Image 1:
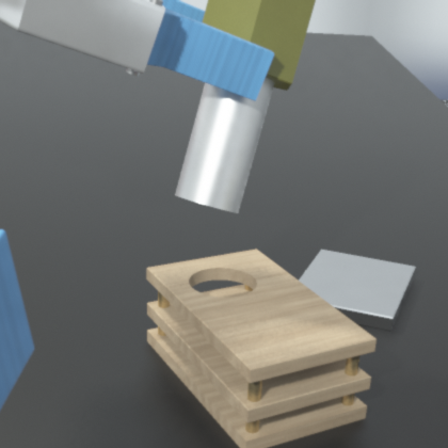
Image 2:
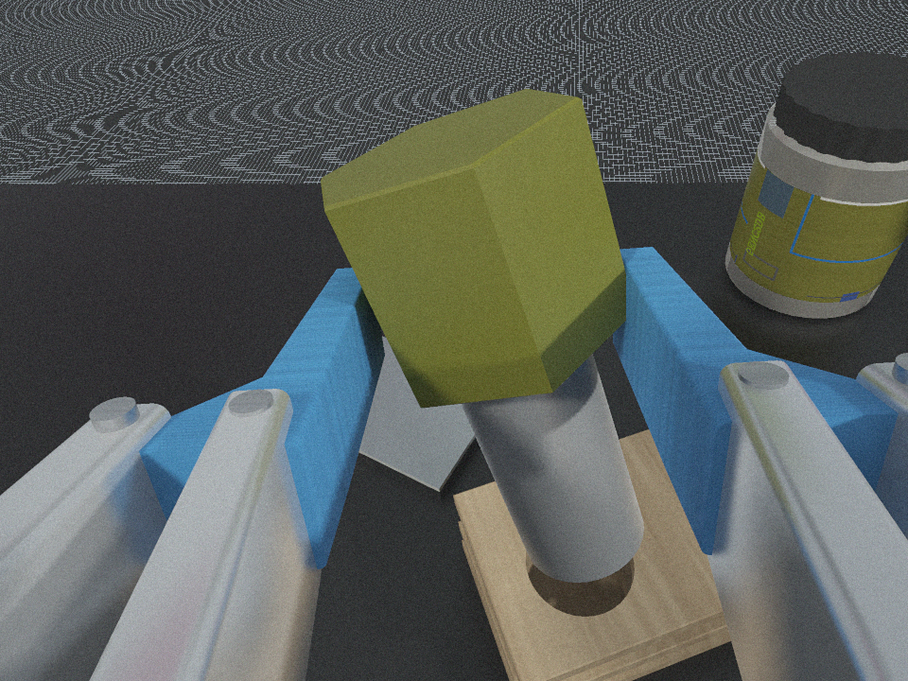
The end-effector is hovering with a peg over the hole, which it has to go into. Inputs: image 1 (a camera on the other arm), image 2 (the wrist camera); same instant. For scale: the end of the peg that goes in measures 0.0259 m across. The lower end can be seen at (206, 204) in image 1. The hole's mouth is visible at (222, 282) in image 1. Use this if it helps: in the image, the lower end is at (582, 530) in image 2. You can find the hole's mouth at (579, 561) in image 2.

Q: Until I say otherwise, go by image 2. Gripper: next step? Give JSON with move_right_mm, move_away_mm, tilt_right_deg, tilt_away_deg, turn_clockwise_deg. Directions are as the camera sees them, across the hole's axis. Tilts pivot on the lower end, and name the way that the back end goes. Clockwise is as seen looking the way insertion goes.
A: {"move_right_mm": 0.1, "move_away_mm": 7.7, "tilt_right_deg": 19, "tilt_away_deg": -12, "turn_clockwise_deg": 0}
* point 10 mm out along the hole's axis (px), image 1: (223, 259)
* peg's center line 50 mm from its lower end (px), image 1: (241, 78)
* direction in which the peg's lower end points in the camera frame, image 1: [-0.28, 0.95, 0.14]
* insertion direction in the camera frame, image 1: [-0.06, 0.88, 0.47]
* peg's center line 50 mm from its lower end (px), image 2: (512, 343)
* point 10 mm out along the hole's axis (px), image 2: (581, 544)
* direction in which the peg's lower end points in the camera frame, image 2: [0.35, 0.81, 0.46]
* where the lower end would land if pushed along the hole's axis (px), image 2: (575, 589)
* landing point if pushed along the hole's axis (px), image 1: (204, 280)
